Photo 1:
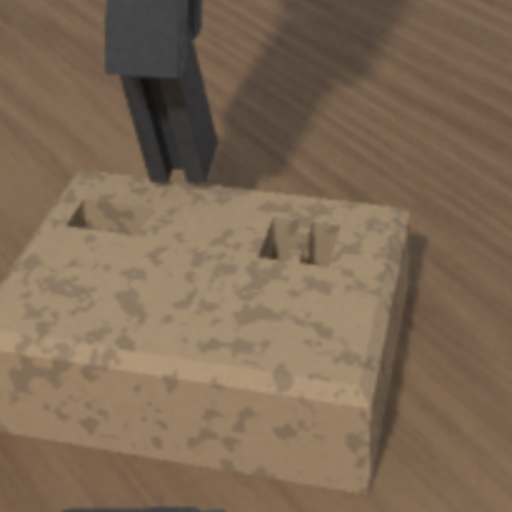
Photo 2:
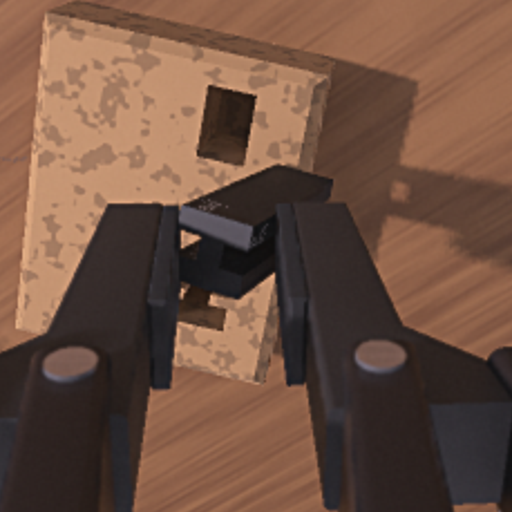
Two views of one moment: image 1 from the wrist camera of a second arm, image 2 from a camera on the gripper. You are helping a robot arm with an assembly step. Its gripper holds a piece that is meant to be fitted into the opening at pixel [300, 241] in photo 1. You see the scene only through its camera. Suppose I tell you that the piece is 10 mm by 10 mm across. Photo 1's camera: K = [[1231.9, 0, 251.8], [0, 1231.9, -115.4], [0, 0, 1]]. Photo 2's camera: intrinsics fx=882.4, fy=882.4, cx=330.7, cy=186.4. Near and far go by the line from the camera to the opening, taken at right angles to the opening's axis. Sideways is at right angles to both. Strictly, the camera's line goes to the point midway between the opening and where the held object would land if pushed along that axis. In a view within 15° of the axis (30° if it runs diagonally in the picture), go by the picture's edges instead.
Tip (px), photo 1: [184, 162]
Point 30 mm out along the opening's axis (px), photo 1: [300, 72]
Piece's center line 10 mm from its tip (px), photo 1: [173, 119]
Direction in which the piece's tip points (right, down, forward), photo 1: [0.17, 0.85, 0.50]
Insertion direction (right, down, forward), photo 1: [0.01, 0.95, 0.32]
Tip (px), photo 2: [299, 200]
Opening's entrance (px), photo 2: [196, 296]
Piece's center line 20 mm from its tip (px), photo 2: [253, 226]
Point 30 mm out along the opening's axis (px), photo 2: [149, 390]
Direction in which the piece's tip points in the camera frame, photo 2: [0.29, -0.18, 0.94]
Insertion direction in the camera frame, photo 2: [0.09, -0.33, 0.94]
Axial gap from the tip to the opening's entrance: 3 mm
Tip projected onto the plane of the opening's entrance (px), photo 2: [301, 194]
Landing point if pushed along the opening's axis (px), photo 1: [185, 177]
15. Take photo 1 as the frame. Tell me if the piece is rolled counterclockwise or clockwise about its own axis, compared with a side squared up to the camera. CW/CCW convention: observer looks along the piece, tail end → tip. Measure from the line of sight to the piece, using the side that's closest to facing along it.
Clockwise
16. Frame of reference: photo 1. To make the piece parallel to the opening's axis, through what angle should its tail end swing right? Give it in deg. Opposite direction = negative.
9
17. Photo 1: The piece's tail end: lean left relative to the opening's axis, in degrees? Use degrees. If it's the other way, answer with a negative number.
9
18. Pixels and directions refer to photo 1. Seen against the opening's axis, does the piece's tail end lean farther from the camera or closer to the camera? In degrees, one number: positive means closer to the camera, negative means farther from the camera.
12
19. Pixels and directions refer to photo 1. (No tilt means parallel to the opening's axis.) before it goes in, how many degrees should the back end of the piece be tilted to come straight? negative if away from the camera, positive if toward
-12°
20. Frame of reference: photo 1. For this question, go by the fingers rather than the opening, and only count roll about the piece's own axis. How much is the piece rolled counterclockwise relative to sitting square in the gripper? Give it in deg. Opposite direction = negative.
-12
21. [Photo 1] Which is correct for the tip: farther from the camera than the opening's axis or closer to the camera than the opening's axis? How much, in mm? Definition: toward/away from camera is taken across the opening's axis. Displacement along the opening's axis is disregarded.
20 mm farther
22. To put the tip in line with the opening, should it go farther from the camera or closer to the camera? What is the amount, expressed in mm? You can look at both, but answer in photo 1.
20 mm closer
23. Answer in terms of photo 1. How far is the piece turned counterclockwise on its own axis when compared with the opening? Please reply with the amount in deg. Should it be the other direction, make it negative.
1
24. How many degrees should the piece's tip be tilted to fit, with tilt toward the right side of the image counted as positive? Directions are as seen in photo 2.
-15°
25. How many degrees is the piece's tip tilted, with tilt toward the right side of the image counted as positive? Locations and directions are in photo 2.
15°
